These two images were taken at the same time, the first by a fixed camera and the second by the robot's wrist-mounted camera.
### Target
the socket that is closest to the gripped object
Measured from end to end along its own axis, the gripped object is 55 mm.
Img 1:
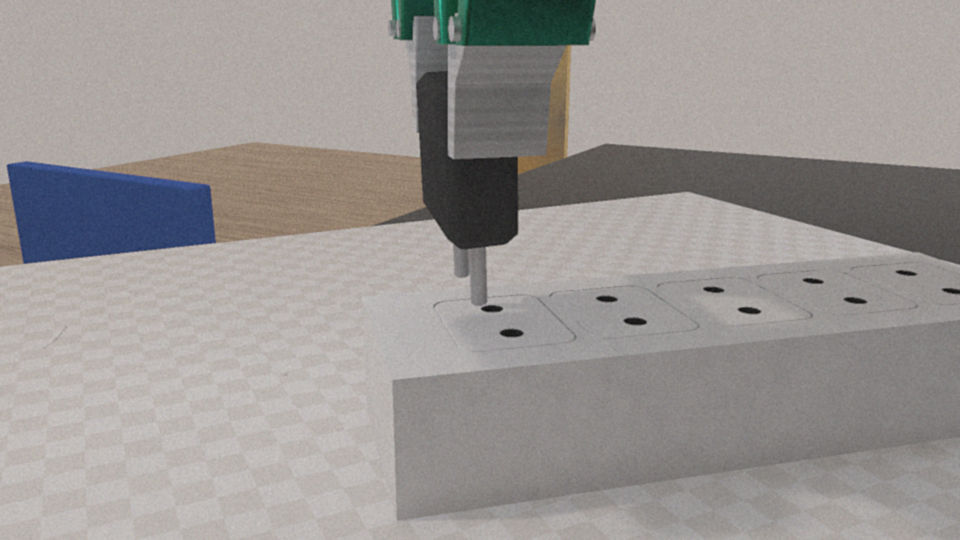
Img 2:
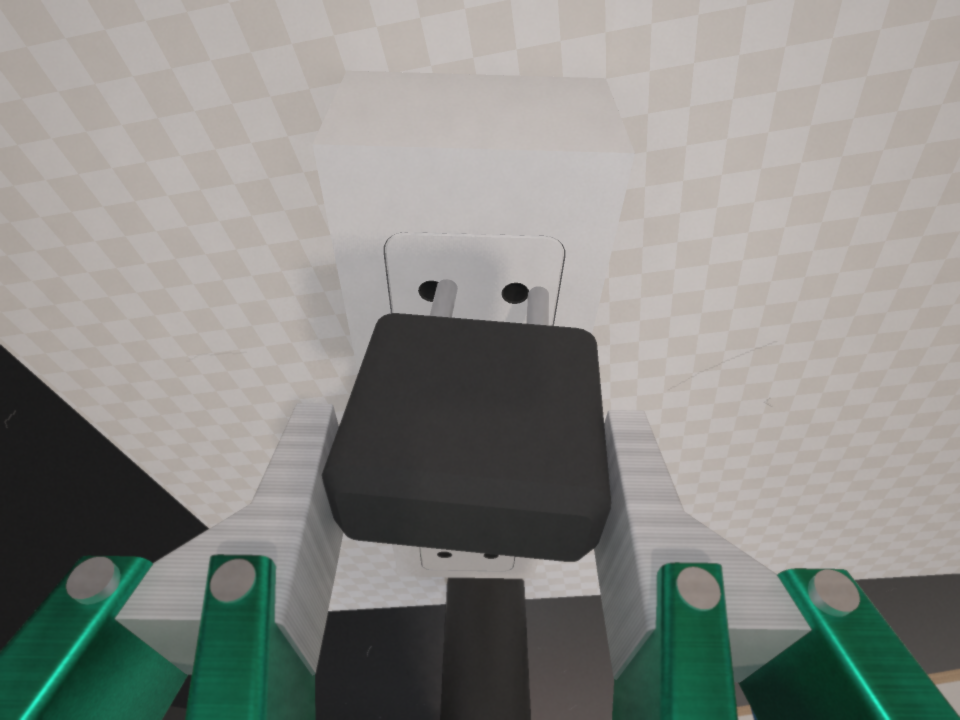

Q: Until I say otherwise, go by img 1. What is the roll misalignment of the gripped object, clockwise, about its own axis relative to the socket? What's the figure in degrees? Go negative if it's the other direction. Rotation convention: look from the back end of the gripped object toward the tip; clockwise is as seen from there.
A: 0

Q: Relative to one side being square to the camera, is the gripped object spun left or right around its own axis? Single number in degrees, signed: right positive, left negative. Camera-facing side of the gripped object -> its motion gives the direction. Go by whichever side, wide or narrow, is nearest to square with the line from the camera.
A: +13

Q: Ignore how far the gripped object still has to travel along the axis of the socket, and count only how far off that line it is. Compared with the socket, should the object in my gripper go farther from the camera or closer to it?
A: It should go closer to the camera.

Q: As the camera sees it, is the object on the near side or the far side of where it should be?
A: the far side

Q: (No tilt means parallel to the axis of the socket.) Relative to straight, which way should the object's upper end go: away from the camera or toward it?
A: Its upper end should go away from the camera.

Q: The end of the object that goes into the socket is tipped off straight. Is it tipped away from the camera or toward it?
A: away
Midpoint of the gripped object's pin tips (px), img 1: [470, 289]
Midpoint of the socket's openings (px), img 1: [501, 320]
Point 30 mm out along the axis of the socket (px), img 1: [502, 211]
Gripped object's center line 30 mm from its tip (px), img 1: [466, 181]
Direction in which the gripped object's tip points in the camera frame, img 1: [0.03, 0.92, 0.39]
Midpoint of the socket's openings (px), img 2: [473, 292]
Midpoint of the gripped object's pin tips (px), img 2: [492, 290]
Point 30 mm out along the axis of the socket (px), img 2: [471, 393]
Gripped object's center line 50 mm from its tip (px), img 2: [466, 496]
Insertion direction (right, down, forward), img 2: [0.01, -0.73, 0.69]
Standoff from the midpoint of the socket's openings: 8.3 mm
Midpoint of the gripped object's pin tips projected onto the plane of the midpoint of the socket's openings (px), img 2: [492, 265]
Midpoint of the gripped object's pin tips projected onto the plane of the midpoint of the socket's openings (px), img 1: [470, 317]
